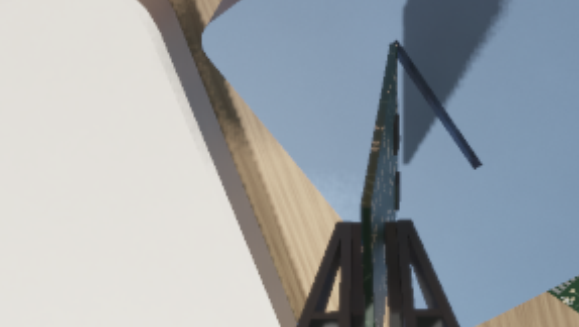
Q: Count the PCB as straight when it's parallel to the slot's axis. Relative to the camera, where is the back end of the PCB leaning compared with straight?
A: Away from the camera

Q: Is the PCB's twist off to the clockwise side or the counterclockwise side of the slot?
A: clockwise

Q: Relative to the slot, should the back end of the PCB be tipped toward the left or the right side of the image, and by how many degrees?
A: Toward the right side, 4 degrees

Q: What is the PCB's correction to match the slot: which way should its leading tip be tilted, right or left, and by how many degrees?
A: Left, 4 degrees

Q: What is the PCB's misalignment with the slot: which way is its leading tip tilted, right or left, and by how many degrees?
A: Right, 4 degrees

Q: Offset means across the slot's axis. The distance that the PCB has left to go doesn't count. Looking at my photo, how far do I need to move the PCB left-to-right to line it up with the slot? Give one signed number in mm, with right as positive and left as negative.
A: +10 mm

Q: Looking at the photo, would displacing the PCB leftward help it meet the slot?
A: No
